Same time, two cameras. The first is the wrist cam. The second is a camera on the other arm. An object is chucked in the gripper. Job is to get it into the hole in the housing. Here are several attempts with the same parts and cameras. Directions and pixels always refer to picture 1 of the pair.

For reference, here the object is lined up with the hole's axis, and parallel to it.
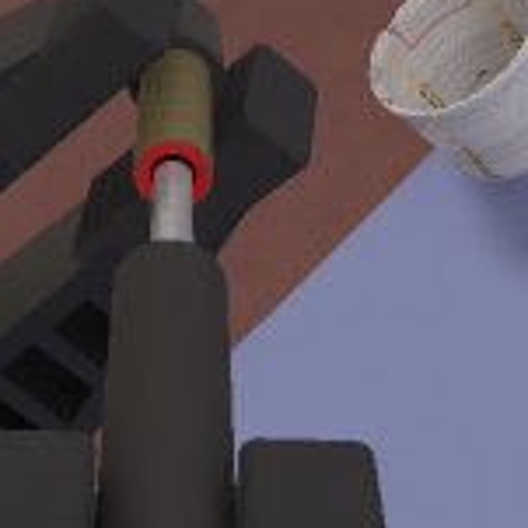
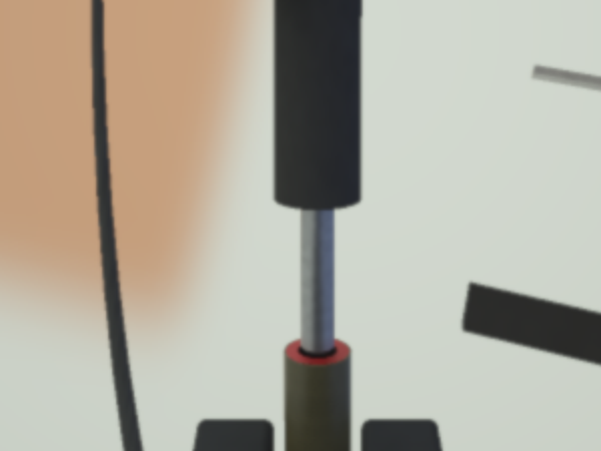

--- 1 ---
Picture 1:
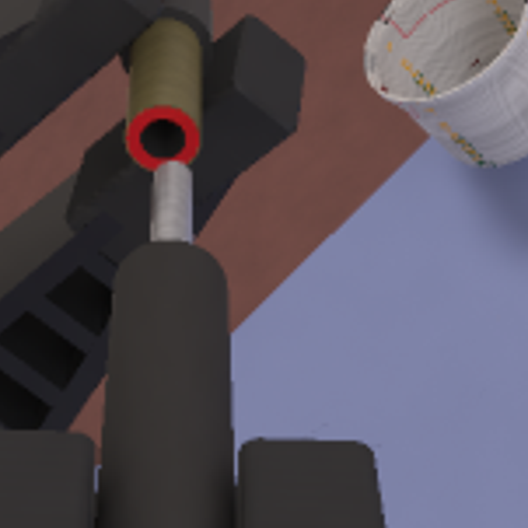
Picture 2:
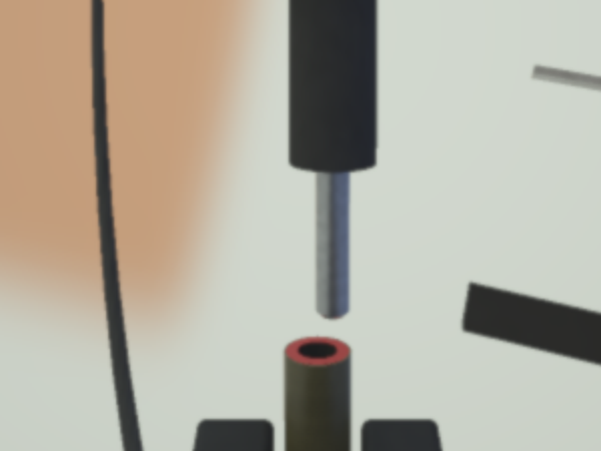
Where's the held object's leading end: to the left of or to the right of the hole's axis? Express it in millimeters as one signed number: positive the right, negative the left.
1
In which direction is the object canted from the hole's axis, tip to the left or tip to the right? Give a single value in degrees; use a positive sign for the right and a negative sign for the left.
0.0
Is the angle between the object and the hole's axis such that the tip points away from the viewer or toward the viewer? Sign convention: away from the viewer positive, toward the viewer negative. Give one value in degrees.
0.0

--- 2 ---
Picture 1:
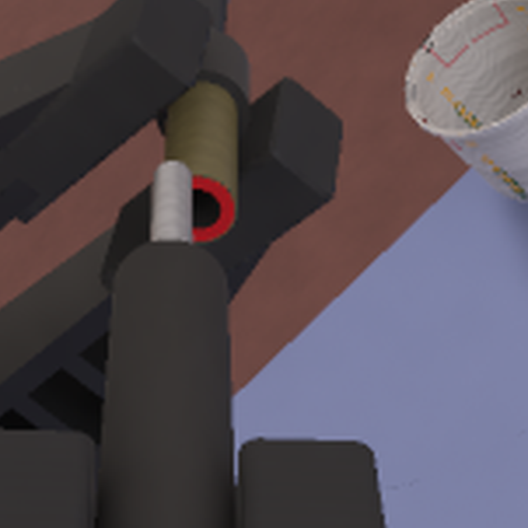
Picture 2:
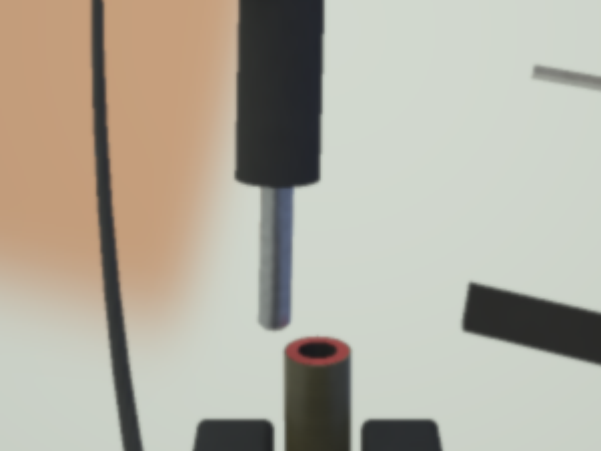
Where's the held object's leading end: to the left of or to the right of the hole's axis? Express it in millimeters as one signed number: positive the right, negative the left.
-3
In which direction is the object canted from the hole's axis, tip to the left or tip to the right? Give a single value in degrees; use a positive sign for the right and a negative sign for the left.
-1.8
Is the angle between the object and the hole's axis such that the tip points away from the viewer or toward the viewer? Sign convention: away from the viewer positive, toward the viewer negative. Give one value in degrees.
0.0

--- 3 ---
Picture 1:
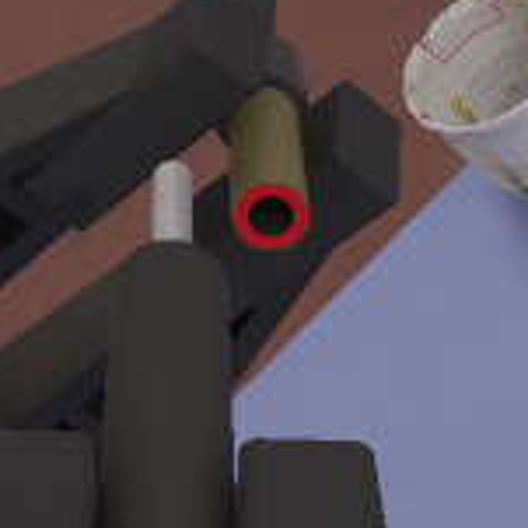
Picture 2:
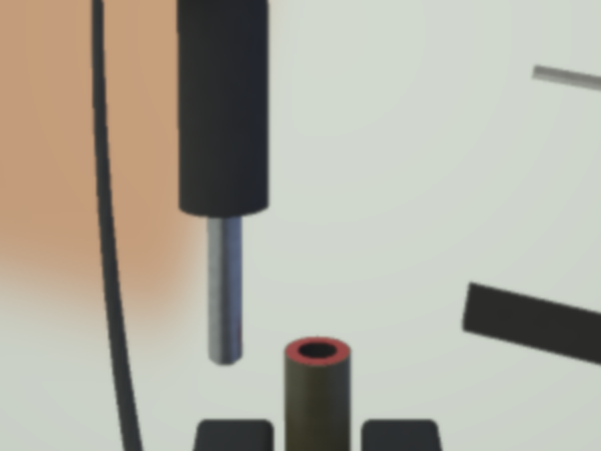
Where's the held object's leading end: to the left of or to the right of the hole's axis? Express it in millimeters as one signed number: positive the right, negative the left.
-10
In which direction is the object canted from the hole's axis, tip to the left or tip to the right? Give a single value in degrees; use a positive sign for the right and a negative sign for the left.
0.0
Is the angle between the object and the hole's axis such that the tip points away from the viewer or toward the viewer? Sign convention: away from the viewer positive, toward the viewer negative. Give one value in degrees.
0.0
